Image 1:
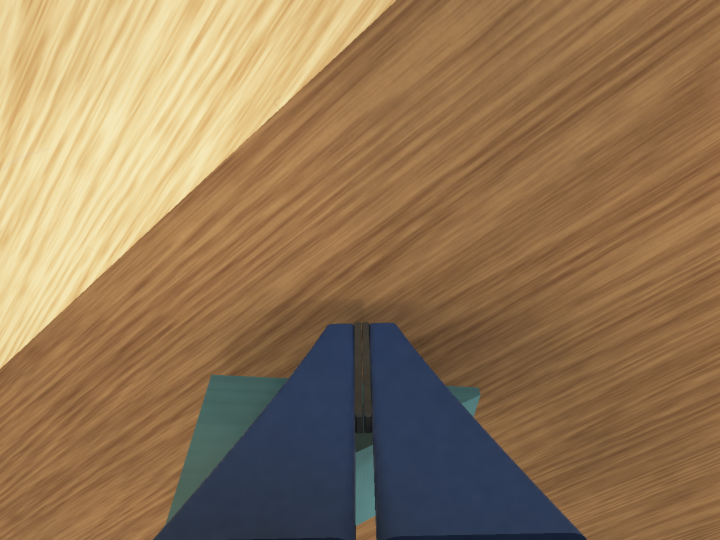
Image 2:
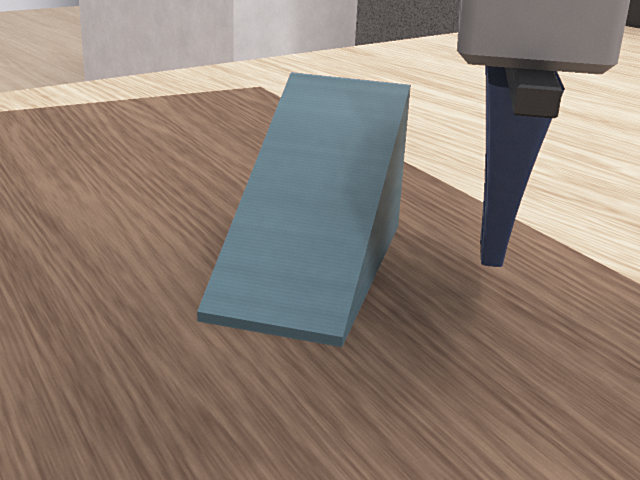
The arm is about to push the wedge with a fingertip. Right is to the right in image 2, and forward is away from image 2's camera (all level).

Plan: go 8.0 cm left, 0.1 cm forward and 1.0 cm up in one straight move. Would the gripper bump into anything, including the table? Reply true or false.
true
